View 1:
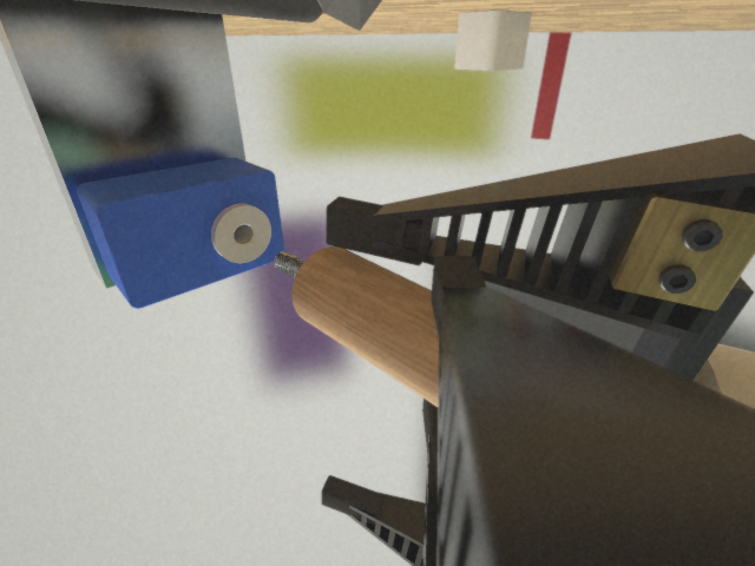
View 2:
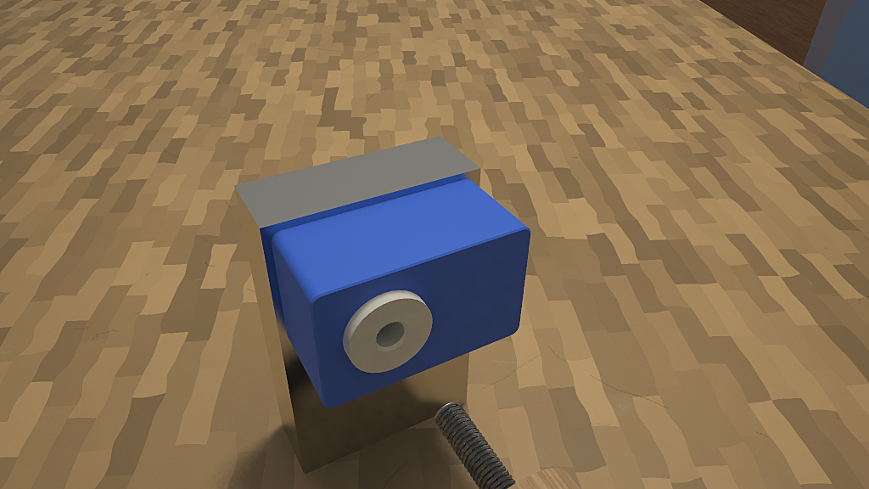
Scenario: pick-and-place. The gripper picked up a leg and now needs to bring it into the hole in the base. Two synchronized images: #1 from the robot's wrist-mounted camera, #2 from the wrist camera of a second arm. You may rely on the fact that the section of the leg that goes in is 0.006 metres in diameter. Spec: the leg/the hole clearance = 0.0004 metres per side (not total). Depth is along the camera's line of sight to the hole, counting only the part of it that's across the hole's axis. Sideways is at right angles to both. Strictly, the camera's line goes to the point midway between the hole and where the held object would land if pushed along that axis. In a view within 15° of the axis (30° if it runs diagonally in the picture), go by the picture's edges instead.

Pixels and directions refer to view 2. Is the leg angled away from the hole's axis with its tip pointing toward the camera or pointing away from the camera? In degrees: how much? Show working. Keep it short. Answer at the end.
Tip at [447, 412]
10 mm back along its center line: [475, 453]
If it were straight, that would be at [475, 451]
The difference has a component of 1.2 px away from the camera
At about 2.78 px/mm, that's 1.2 / 2.78 = 0.4 mm
Its back end leans asin(0.4 / 10) = 2° that way, so its tip points toward the camera
=> toward, 2°
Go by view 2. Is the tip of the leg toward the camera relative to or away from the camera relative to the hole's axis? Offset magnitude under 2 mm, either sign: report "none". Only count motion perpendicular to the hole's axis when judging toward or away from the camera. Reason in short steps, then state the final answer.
View 2: tip at [447, 412], hole at [391, 336]
View 1: tip at [282, 260], hole at [244, 235]
Let g be the gap along the axis, d the offset away from view 2's camera, and s the offset to the right in view 2
s ≈ 0.2 mm
In view 2 it looks 17.8 mm out along the axis: 0.76 g + 0.65 d = 17.8
In view 1 it looks 13.0 mm out along the axis: 0.52 g - 0.8 d - 0.3 s = 13.0
Solving: g = 24.0 mm, d = -0.7 mm
=> none
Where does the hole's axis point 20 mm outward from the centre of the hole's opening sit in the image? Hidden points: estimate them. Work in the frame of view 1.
[275, 254]
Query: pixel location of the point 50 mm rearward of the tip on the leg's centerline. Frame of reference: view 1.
[399, 326]
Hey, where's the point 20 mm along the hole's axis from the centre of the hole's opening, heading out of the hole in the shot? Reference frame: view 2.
[437, 399]
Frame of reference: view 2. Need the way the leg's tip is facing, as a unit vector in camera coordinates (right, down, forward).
[-0.49, -0.55, 0.68]
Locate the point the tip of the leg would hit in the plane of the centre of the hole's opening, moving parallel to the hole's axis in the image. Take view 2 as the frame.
[391, 334]
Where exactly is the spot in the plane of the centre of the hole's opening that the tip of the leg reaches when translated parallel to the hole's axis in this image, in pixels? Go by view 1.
[245, 236]
